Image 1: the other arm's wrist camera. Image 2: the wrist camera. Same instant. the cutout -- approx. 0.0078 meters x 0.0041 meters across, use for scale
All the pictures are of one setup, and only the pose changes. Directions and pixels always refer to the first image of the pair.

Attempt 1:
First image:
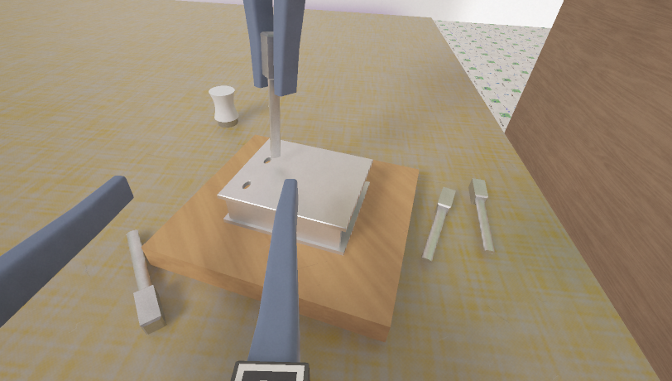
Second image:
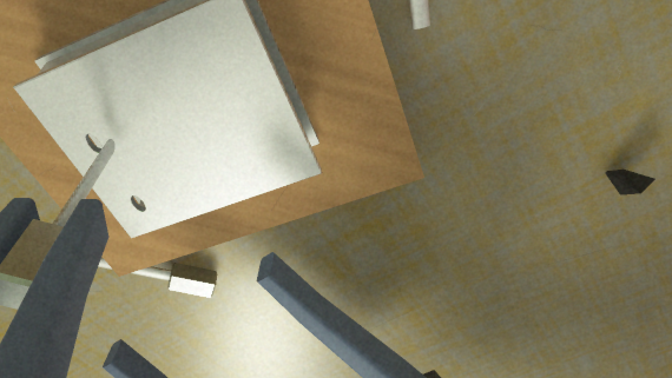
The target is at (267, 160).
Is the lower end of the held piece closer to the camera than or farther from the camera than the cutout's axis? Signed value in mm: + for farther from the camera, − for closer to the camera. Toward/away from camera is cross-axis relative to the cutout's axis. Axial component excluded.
-4.5
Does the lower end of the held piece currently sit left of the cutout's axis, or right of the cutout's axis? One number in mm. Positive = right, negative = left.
+5.6
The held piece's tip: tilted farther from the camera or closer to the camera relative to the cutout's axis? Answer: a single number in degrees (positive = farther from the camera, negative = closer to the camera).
-5
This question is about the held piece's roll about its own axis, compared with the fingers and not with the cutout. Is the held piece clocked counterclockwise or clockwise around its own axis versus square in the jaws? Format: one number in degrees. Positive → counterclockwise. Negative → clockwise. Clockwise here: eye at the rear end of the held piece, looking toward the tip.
-18

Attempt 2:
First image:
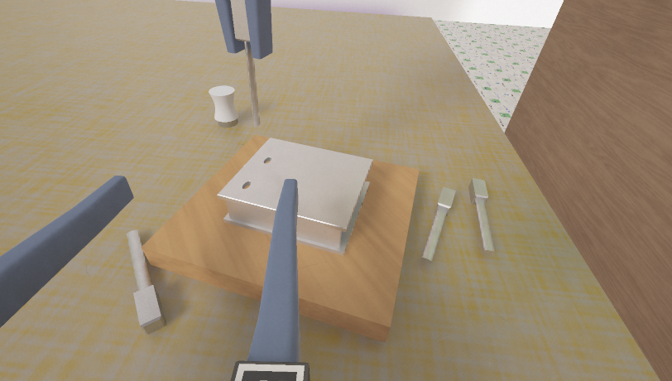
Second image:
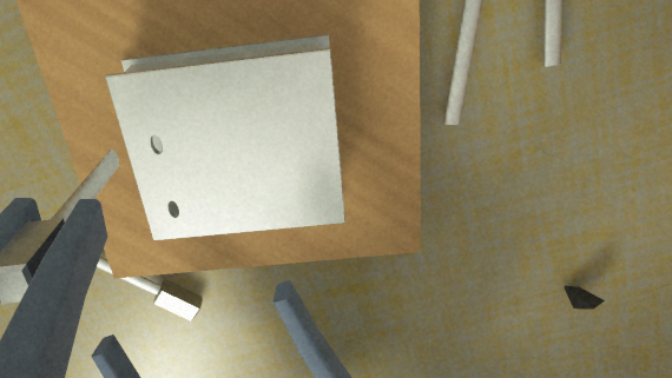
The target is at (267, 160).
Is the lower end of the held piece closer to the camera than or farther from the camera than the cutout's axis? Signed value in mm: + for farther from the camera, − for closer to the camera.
+9.1
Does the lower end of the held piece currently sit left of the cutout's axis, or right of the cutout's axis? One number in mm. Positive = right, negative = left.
-4.1
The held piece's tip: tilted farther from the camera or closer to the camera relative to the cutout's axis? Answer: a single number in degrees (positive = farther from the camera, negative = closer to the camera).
-2
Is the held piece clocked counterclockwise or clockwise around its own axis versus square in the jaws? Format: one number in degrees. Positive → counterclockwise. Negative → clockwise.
+9

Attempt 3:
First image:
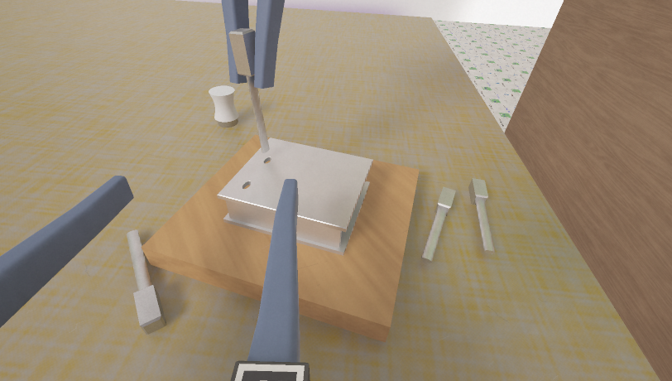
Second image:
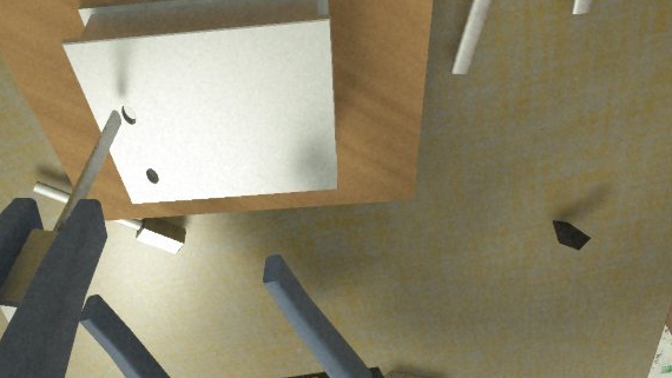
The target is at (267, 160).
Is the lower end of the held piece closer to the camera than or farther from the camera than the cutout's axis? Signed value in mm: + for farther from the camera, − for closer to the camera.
+3.7
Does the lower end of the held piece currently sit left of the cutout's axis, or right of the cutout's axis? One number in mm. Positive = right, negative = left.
-0.4
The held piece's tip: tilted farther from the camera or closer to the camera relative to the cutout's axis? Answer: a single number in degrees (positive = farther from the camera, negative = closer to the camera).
-4
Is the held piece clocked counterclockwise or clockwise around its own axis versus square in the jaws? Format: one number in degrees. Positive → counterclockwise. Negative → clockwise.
-5

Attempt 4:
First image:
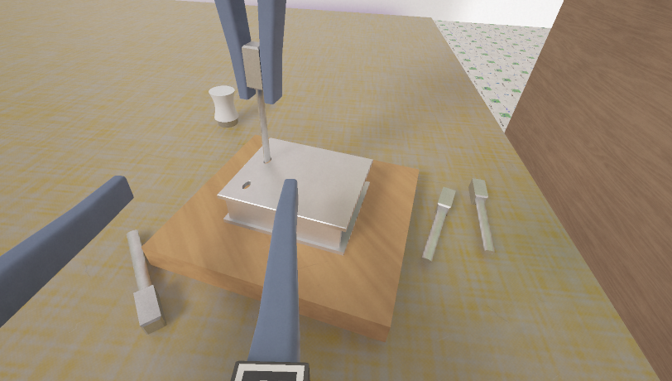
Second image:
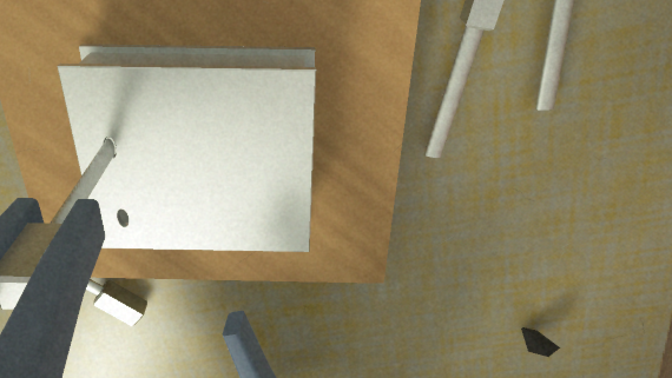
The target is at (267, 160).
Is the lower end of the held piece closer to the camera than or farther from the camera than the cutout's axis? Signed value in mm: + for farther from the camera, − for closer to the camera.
0.0
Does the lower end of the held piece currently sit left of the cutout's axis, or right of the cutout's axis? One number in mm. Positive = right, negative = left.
0.0
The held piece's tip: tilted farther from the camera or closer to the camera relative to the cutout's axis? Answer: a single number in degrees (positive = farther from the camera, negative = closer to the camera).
0
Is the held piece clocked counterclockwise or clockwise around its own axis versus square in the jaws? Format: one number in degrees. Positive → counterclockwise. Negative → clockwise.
0

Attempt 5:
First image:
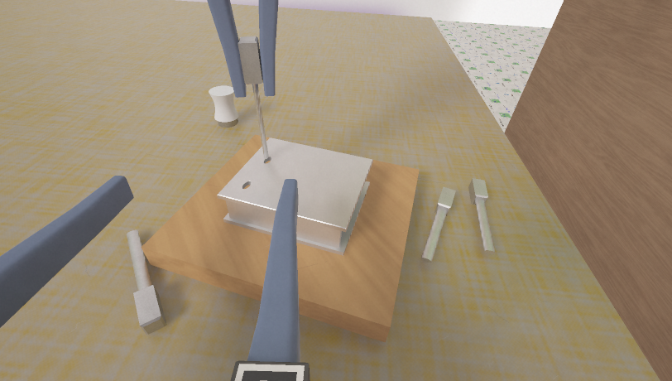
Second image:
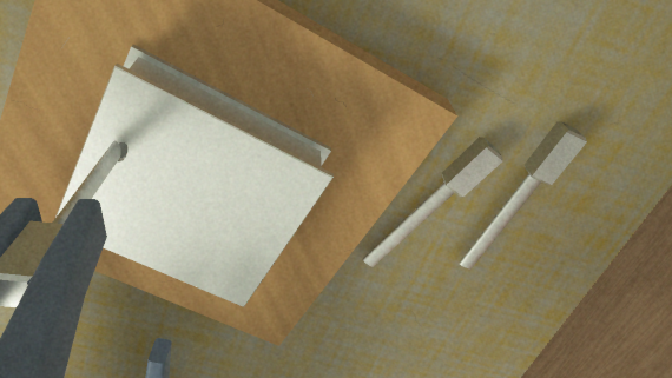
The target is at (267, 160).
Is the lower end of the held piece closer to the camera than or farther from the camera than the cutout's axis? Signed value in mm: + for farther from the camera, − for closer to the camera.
+1.8
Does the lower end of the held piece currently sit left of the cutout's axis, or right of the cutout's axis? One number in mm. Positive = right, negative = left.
-0.6
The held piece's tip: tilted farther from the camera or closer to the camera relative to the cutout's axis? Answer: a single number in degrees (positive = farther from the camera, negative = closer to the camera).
-1
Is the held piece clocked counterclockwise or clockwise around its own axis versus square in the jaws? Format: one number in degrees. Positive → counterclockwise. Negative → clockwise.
-4

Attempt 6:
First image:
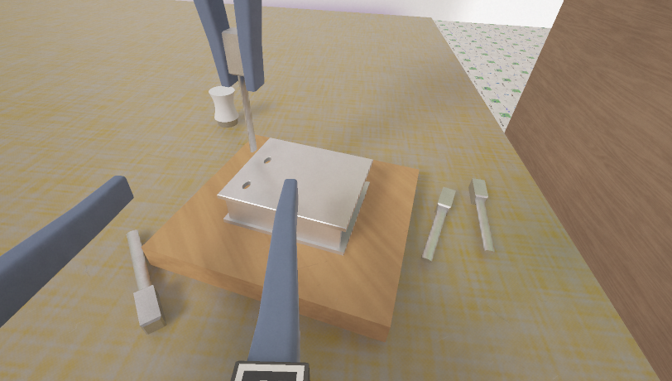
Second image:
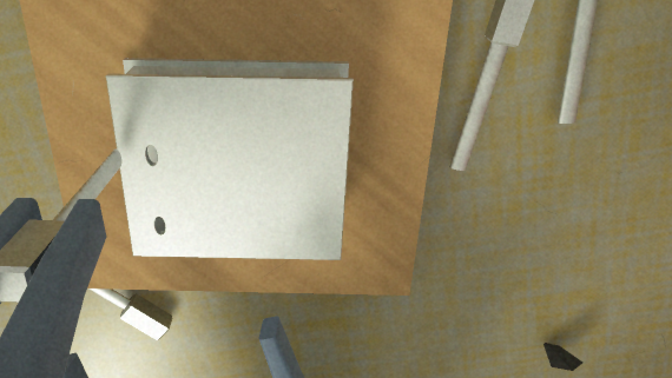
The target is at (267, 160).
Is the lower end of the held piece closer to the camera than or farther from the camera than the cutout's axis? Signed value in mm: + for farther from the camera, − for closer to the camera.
+6.3
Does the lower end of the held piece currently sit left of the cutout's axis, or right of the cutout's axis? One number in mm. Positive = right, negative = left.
-8.3
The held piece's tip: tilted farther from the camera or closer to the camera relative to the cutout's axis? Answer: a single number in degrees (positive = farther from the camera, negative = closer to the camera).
-2
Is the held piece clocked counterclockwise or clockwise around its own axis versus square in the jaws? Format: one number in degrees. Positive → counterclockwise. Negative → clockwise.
0
